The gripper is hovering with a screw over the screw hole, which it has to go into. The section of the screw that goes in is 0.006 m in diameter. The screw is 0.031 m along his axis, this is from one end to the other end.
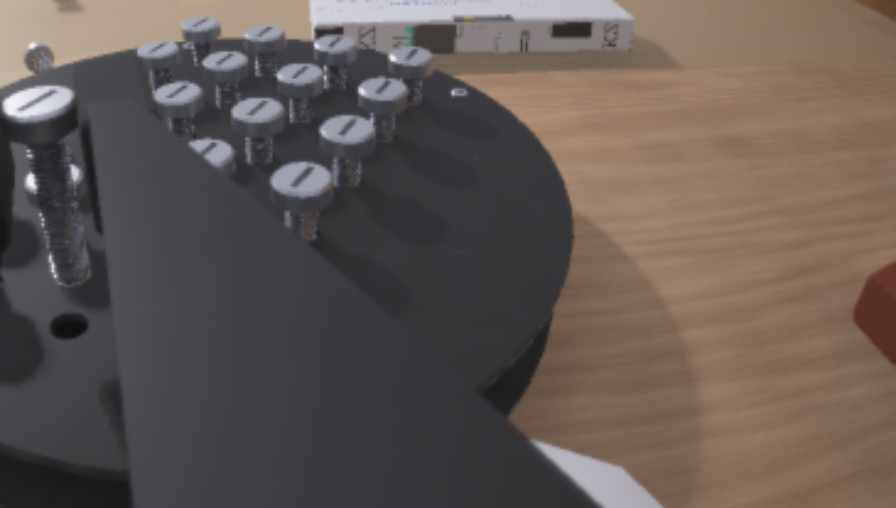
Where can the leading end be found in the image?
(72,276)

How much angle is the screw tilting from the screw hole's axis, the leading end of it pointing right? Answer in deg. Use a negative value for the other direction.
+1

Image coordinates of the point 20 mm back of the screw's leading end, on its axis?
(50,168)

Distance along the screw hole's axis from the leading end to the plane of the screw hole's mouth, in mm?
9.5 mm

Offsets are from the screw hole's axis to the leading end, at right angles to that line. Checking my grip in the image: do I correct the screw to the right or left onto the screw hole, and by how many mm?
Left, 2.2 mm

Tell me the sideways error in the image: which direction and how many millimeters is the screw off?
Right, 2.2 mm

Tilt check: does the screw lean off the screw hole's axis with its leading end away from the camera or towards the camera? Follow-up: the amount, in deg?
1° towards

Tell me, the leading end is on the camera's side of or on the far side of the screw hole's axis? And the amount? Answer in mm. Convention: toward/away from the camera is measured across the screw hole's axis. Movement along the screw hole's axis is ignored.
0.9 mm to the far side

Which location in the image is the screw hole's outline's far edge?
(66,312)

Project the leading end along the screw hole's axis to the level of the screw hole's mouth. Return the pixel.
(81,319)

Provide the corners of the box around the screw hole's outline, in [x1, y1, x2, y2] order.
[48, 312, 89, 339]
